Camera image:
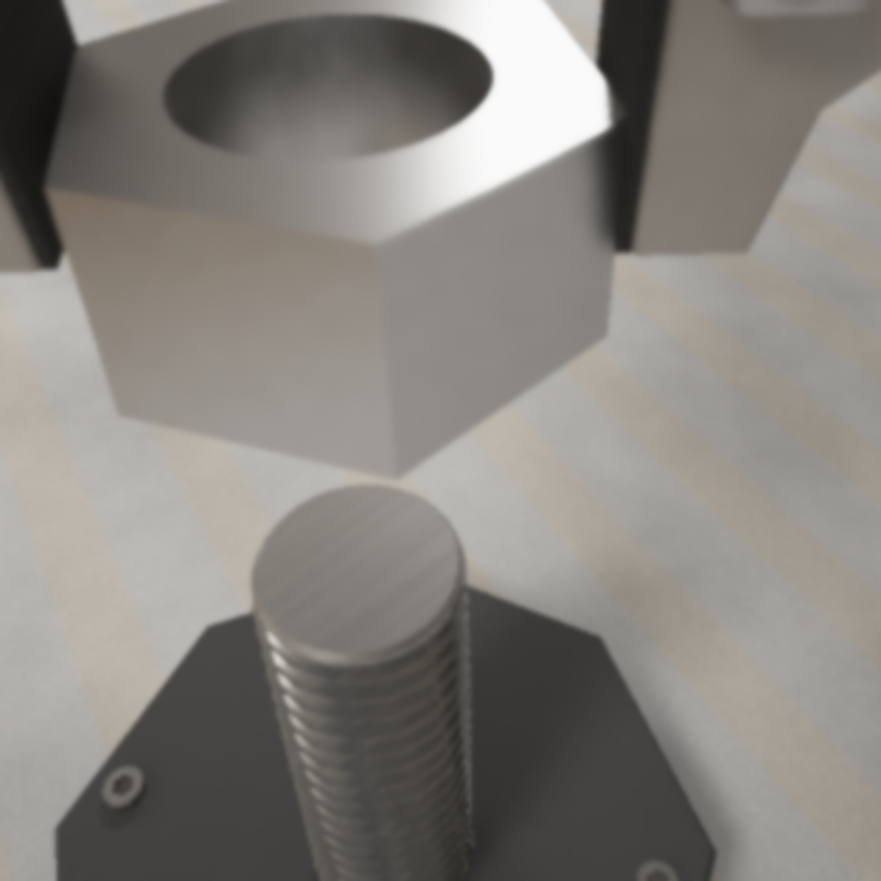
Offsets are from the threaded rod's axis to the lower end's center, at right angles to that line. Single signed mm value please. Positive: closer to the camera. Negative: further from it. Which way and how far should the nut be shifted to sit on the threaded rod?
0.7

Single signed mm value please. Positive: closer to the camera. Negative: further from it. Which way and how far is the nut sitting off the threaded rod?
-0.7

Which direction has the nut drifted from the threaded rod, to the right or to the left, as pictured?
It has drifted to the right.

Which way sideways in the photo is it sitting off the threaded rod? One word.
right
